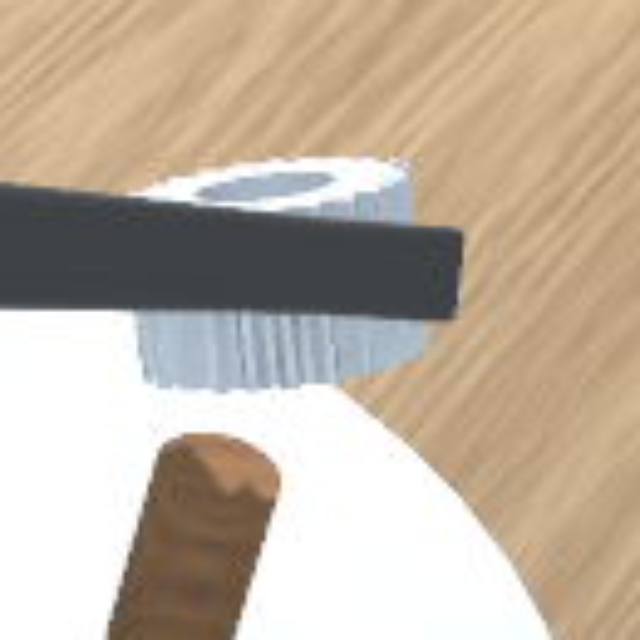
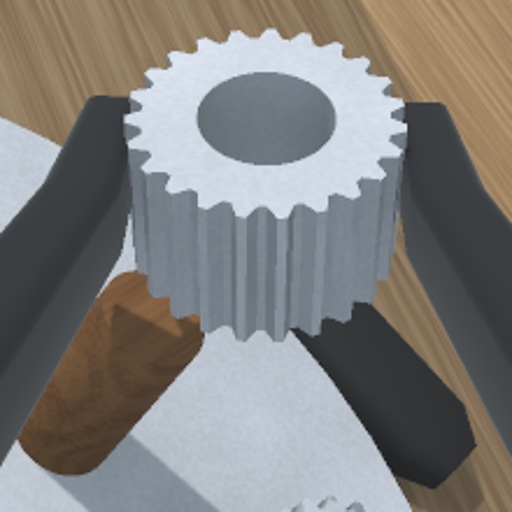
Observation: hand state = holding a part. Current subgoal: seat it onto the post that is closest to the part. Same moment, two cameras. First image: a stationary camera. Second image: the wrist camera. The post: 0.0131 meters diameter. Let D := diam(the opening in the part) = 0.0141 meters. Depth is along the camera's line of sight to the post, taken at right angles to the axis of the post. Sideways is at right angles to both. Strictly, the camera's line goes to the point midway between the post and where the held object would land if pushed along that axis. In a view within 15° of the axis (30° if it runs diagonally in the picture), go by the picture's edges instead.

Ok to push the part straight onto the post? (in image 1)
Not yet. Swing the part's tail end 21° right and 21° toward the camera, pivoting on its leading end. Move the part 3.0 mm left and 3.1 mm away from the camera. Then push it straight on.
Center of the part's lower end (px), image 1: (283, 359)
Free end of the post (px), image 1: (219, 470)
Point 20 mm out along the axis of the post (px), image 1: (264, 318)
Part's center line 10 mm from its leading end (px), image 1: (273, 264)
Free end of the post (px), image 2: (154, 317)
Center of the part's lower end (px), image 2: (264, 240)
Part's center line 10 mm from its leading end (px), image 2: (265, 175)
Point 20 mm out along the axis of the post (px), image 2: (240, 212)
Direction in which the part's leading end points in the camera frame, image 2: [-0.06, 0.74, 0.67]
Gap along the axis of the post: 17.7 mm
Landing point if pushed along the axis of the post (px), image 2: (187, 330)
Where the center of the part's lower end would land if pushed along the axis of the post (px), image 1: (242, 494)
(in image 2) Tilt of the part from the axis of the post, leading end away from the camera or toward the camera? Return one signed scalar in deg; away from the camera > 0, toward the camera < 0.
14
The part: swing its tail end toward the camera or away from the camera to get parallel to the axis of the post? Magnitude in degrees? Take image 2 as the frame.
14° away
